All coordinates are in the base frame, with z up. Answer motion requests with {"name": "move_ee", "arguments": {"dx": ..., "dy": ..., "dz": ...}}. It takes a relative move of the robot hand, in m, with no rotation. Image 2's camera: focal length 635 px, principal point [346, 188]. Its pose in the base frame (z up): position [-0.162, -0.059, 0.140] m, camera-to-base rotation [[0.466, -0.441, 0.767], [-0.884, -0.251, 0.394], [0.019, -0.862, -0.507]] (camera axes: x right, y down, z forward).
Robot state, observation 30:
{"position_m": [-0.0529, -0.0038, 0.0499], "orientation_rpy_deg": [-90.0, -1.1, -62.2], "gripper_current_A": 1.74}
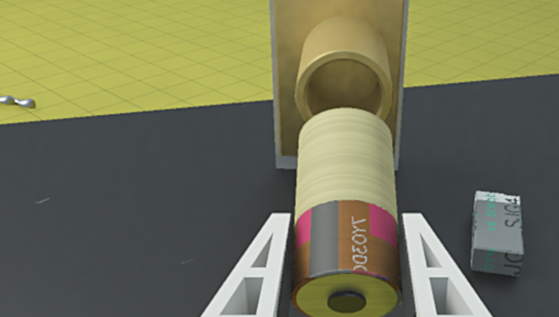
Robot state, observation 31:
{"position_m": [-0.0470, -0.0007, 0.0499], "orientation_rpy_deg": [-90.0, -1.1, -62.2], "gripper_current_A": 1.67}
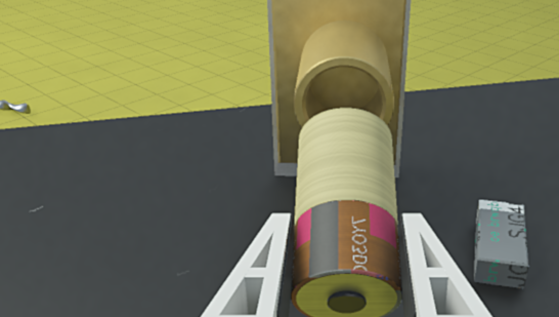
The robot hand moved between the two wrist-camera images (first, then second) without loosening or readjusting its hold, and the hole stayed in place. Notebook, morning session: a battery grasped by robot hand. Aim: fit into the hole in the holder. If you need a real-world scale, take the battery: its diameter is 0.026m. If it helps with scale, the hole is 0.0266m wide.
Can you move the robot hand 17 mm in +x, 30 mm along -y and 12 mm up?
{"name": "move_ee", "arguments": {"dx": 0.0170, "dy": -0.0300, "dz": 0.0120}}

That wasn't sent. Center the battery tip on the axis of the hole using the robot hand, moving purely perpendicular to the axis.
{"name": "move_ee", "arguments": {"dx": -0.0002, "dy": 0.0004, "dz": -0.0068}}

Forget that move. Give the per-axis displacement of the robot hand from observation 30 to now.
[0.0059, 0.0031, 0.0000]
